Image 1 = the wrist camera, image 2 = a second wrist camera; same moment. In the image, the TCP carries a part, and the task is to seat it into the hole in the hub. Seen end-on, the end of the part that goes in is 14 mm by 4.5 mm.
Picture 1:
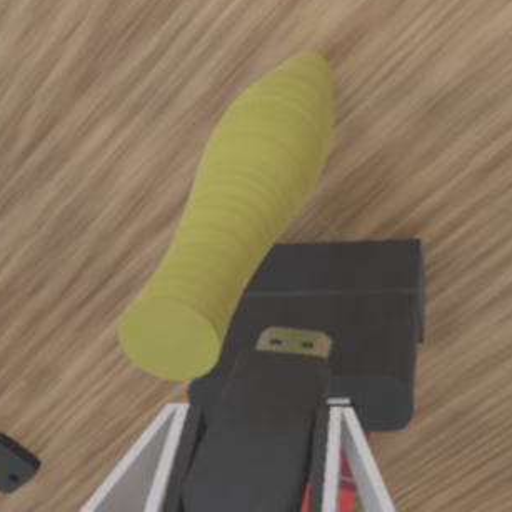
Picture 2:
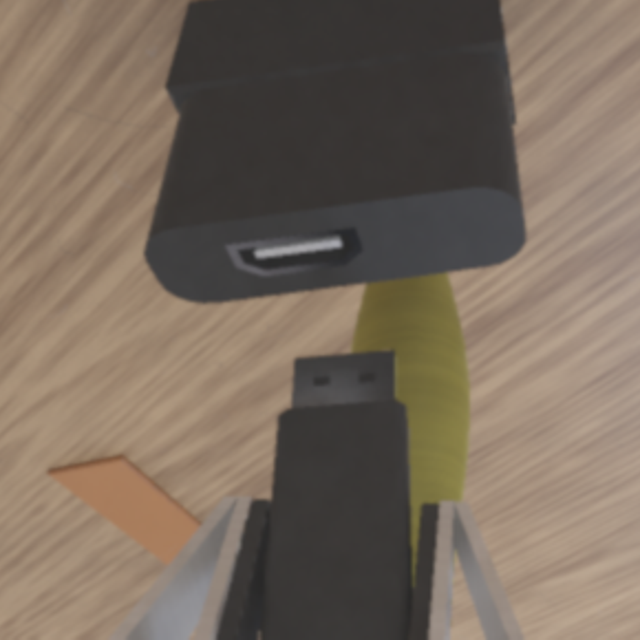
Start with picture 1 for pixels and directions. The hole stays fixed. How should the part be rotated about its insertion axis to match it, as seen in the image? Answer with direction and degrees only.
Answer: counterclockwise 7.6 degrees
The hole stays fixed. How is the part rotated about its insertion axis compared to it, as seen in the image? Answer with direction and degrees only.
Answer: clockwise 7.6 degrees
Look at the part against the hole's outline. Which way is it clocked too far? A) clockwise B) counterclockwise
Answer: A
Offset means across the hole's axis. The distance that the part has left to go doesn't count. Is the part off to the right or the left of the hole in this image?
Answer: The left
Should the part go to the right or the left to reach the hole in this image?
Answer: The right
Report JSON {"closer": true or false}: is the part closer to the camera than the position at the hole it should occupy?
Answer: {"closer": true}
